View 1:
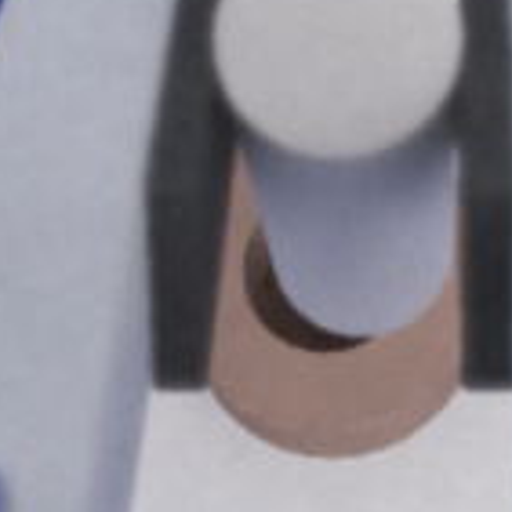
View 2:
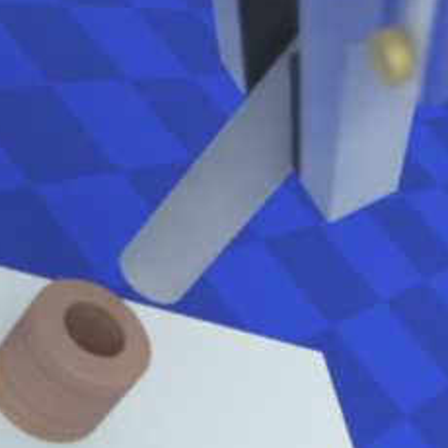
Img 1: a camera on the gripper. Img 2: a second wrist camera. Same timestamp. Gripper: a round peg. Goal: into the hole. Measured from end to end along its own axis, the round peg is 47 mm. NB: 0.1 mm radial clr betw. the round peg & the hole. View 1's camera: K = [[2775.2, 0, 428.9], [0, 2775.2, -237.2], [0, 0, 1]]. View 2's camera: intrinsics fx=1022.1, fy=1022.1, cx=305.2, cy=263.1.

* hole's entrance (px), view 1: (326, 268)
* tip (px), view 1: (362, 245)
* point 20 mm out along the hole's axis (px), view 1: (314, 210)
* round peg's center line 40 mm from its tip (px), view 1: (342, 75)
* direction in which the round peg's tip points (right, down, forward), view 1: [0.00, 0.36, 0.93]
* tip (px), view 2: (151, 274)
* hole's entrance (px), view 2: (95, 329)
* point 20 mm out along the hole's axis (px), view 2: (162, 247)
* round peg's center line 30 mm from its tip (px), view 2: (272, 131)
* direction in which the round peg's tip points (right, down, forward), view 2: [-0.60, 0.63, 0.49]
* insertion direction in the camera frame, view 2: [-0.59, 0.63, 0.50]
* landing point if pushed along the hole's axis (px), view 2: (94, 344)
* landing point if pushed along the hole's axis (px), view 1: (368, 291)
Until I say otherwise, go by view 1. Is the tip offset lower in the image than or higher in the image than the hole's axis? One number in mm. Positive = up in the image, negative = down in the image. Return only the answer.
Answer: -1.5
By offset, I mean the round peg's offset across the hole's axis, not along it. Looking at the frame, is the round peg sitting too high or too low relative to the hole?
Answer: Too low
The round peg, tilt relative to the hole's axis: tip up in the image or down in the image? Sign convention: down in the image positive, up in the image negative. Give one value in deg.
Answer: 1
